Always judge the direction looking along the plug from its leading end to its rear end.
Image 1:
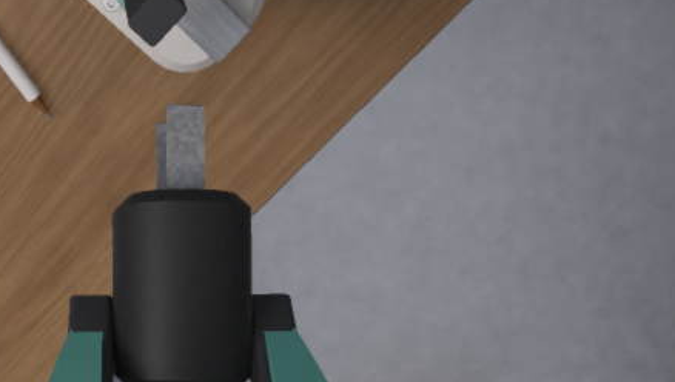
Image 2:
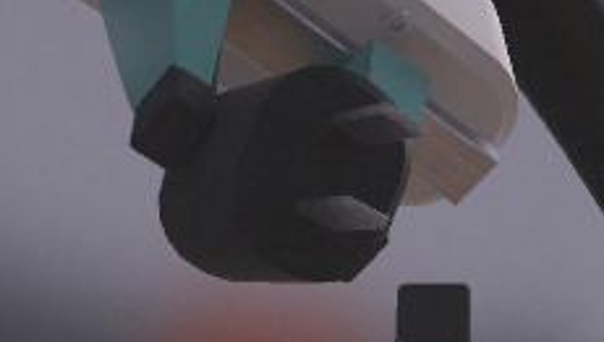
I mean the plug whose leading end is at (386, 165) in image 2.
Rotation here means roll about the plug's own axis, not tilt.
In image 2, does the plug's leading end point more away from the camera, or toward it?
toward
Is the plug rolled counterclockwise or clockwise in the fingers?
counterclockwise
